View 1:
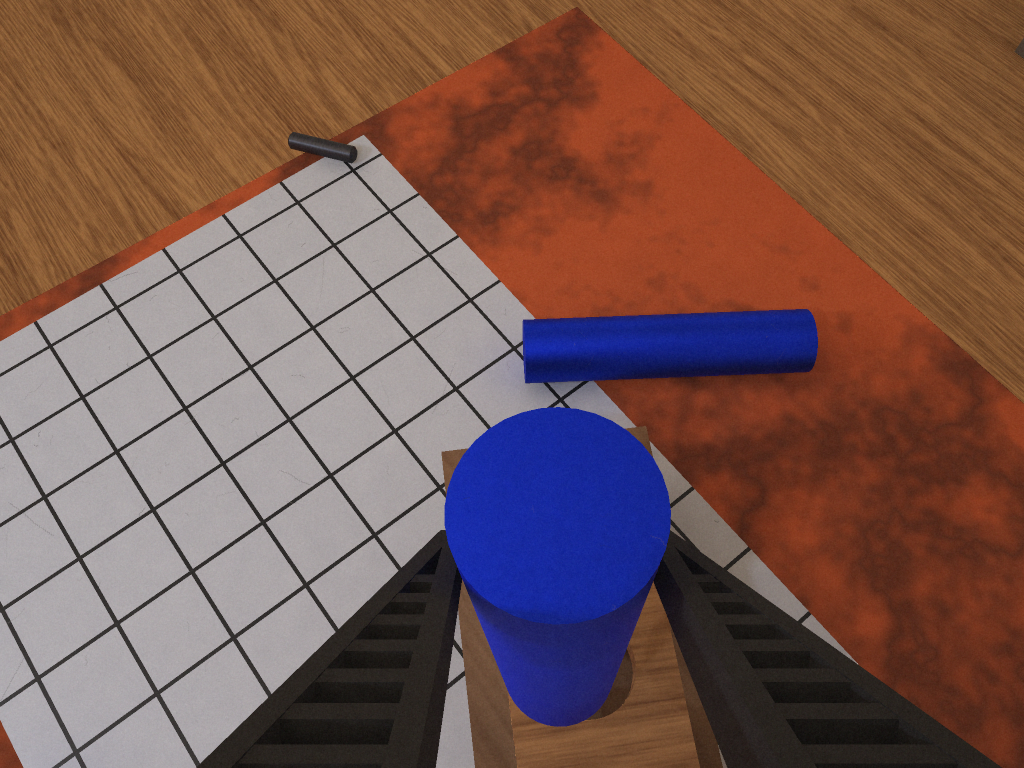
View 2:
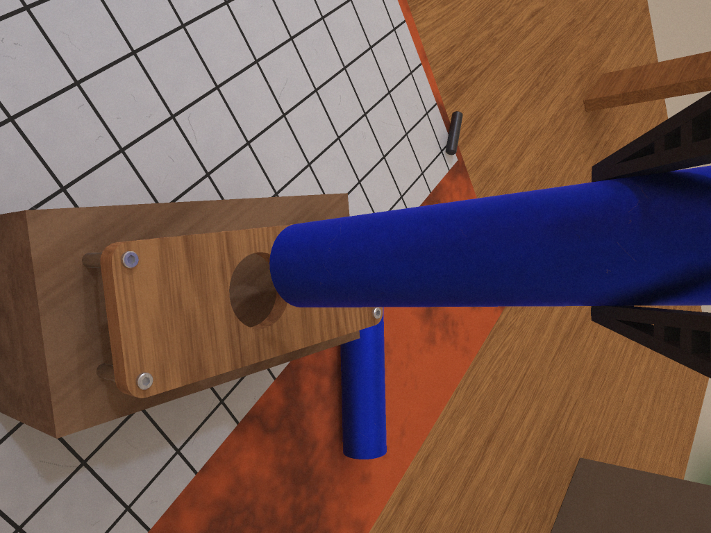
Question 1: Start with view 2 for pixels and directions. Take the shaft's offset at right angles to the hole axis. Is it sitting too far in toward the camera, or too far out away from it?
Too far in toward the camera
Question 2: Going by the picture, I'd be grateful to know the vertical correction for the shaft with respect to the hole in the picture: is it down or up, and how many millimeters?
Down, 9 mm
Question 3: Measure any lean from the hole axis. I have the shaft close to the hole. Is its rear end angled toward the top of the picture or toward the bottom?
Top
